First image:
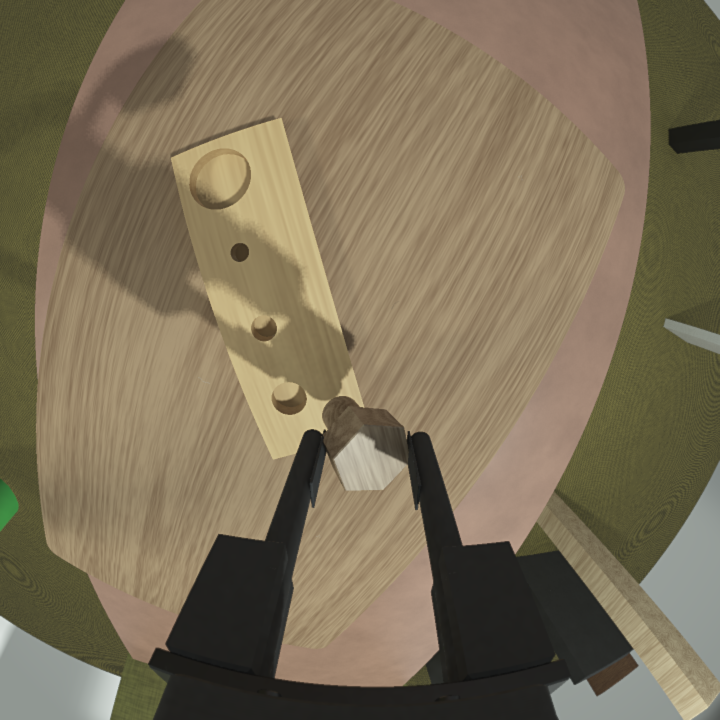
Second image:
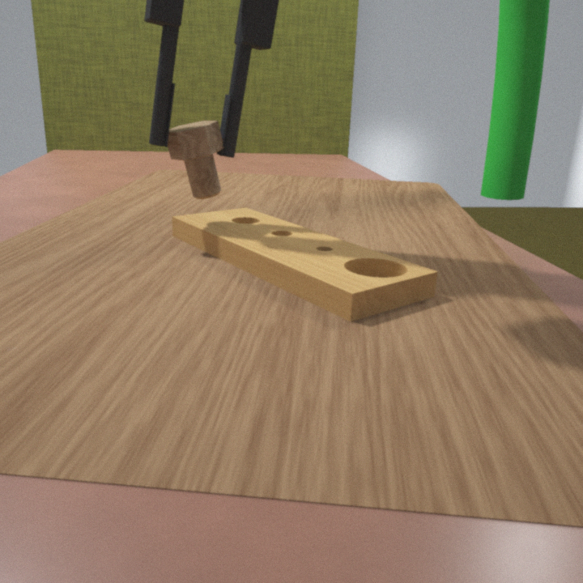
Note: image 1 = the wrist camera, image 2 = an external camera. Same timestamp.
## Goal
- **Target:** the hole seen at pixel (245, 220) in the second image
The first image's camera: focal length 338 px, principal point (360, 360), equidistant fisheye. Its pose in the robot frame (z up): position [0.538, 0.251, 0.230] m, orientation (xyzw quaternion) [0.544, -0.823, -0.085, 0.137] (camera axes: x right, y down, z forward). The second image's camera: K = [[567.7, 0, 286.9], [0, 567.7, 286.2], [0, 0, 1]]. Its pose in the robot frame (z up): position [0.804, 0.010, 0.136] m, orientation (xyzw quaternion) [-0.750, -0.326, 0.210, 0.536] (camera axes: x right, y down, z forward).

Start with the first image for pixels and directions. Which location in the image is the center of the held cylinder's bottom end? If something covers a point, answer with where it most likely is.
(339, 412)
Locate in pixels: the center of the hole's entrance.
(289, 398)
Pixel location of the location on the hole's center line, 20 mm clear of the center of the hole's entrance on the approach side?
(287, 412)
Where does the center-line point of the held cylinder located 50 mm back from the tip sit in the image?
(372, 457)
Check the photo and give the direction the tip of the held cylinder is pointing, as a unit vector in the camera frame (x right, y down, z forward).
[-0.35, -0.28, 0.89]
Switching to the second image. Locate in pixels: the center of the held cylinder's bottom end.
(207, 195)
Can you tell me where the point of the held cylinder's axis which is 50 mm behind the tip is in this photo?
(191, 129)
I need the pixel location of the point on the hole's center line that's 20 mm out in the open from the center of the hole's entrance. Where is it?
(246, 195)
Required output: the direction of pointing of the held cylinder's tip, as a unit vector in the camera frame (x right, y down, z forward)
[0.18, 0.90, 0.40]
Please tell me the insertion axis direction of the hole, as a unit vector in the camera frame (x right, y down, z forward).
[-0.03, 0.94, 0.34]
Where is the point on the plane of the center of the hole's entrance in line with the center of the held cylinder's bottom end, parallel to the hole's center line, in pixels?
(208, 222)
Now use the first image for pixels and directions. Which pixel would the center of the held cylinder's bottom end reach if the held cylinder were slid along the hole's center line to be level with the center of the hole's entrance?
(336, 398)
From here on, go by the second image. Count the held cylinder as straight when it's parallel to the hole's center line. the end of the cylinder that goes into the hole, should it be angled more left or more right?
left
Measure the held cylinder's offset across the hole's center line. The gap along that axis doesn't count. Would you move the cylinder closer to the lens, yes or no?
No
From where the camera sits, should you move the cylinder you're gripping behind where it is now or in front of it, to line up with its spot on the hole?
Behind
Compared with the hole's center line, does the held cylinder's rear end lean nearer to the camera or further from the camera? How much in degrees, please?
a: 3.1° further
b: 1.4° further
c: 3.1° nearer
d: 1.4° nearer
c
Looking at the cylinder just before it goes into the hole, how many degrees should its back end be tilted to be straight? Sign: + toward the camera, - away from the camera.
-3.1°
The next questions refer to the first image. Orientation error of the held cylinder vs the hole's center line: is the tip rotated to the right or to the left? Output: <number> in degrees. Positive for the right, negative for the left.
-12.9
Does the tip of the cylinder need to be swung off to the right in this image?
Yes.
